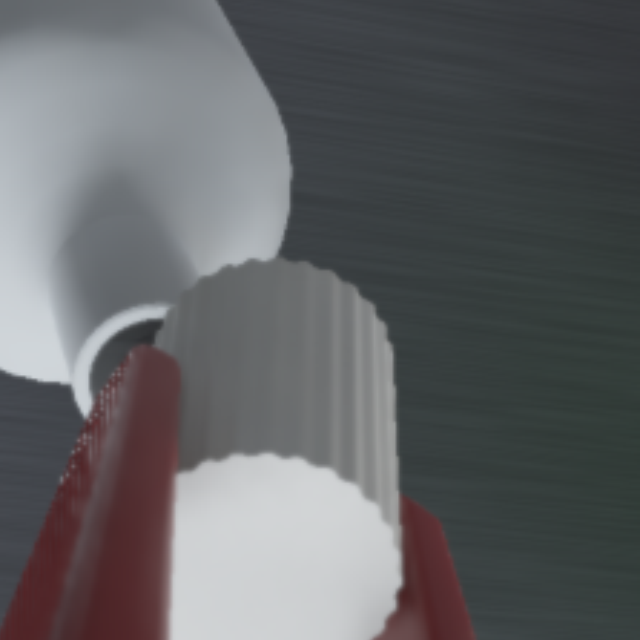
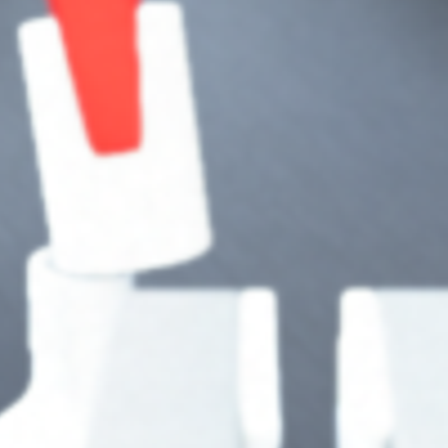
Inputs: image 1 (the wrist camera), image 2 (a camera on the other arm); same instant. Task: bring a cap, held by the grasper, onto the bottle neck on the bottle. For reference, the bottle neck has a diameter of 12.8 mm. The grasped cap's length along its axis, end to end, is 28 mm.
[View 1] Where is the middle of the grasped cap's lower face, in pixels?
(272, 365)
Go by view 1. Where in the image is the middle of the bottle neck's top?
(154, 376)
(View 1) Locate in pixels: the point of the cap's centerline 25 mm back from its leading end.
(262, 544)
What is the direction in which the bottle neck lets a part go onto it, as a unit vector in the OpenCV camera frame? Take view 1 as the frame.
[-0.19, -0.49, 0.85]
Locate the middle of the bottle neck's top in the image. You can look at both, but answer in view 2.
(81, 262)
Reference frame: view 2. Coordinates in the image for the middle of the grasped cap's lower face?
(134, 253)
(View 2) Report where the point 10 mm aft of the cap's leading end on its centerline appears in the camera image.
(122, 172)
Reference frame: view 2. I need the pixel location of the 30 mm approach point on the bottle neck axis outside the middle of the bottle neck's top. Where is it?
(74, 29)
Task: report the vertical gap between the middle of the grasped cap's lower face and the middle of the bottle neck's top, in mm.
3.7 mm
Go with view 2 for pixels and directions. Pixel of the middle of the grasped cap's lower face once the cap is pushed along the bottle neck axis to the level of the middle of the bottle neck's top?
(134, 281)
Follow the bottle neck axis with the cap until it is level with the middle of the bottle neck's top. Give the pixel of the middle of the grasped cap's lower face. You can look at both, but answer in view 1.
(261, 341)
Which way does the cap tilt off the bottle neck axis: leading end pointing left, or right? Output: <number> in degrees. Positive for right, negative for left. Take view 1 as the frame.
13
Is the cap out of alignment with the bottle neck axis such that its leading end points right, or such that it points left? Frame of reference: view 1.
Right
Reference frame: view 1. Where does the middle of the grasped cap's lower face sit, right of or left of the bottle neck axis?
Right
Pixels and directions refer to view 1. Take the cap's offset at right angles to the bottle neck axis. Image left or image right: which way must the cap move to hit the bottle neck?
Image left
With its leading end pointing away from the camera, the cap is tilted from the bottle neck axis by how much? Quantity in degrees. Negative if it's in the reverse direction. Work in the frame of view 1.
5
